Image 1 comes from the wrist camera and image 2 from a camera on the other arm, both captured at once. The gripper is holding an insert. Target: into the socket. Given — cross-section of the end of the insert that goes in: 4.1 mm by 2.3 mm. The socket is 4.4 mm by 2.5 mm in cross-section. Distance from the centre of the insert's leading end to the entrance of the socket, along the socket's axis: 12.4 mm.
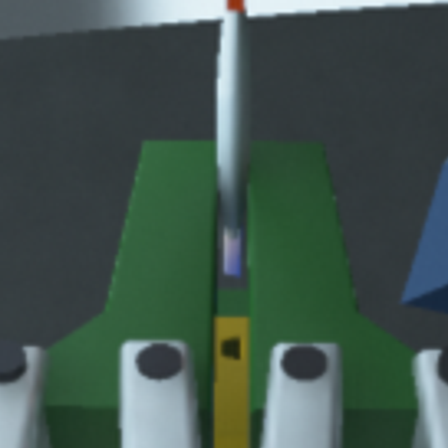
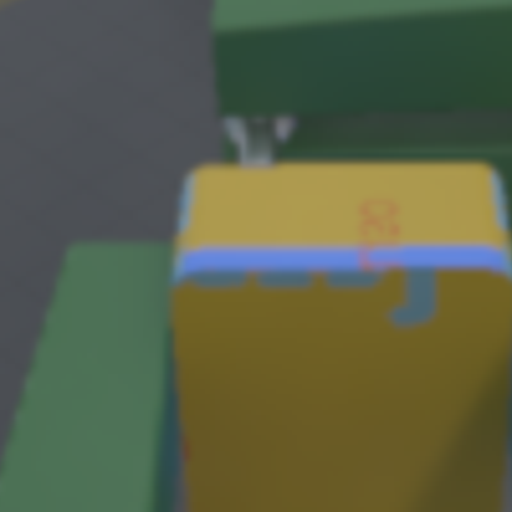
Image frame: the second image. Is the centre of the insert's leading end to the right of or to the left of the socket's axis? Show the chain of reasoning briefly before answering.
Leading end at [256, 173], socket at [281, 250]
Gap along the axis ≈ 12.4 mm
Pushed straight in, it lands at [251, 251]
Its miss has a component of 29.8 px to the left
Scale that way ≈ 12.03 px/mm
Offset = 29.8 / 12.03 = 2.5 mm
=> Left
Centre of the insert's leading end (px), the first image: [232, 266]
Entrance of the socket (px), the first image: [231, 347]
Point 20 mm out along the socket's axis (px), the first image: [232, 232]
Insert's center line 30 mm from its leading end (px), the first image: [234, 68]
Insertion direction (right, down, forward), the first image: [-0.01, 0.80, 0.60]
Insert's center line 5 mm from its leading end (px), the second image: [258, 144]
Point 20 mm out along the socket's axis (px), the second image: [286, 128]
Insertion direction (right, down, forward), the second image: [0.01, 0.60, -0.80]
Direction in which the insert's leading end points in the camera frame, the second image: [0.01, 0.59, -0.81]
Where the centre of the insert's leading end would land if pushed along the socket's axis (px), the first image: [231, 335]
